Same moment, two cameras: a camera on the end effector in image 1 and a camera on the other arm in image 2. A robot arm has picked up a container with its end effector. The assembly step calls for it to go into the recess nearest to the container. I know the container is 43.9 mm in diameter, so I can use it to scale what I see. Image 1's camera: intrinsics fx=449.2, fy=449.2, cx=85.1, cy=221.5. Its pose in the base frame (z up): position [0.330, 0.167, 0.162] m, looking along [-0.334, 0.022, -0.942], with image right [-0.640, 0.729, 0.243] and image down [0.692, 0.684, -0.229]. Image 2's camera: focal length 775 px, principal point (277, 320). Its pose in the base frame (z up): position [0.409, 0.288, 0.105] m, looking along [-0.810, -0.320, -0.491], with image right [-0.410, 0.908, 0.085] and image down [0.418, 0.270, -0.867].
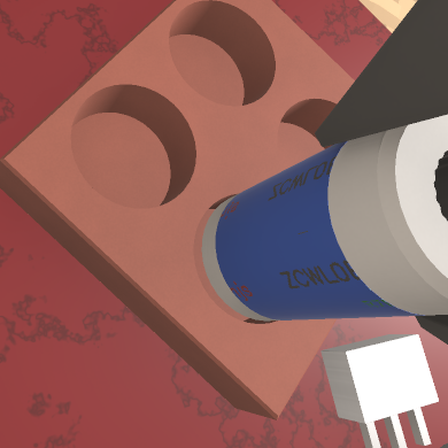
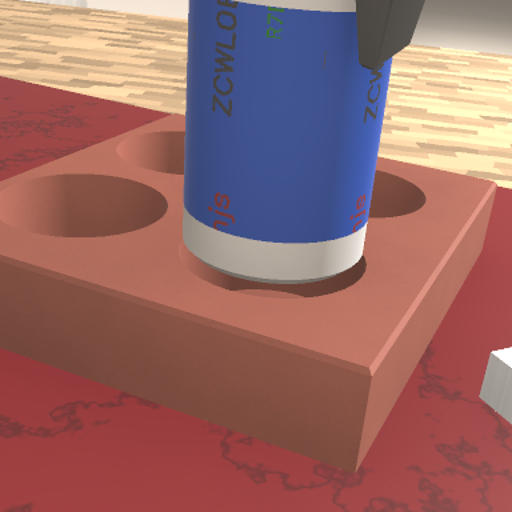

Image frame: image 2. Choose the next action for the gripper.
It's lined up and straight, so push it straight in.

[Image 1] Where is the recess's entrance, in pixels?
(253, 256)

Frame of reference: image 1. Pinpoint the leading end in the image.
(256, 256)

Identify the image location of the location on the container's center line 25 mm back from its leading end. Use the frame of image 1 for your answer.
(308, 242)

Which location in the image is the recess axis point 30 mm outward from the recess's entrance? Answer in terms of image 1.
(316, 240)

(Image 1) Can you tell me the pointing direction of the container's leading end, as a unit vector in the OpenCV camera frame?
[-0.24, 0.23, 0.94]

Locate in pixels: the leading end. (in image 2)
(272, 246)

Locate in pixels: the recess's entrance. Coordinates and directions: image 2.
(273, 254)

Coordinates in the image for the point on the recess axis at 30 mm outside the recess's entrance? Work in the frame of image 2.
(283, 134)

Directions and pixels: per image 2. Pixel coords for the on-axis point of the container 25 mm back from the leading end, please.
(281, 146)

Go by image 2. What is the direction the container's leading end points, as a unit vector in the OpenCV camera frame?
[-0.09, 0.87, 0.49]

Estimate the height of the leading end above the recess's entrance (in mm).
2.1

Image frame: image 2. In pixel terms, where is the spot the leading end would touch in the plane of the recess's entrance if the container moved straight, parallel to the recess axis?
(271, 254)

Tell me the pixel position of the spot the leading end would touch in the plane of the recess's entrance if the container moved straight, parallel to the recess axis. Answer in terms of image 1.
(253, 257)
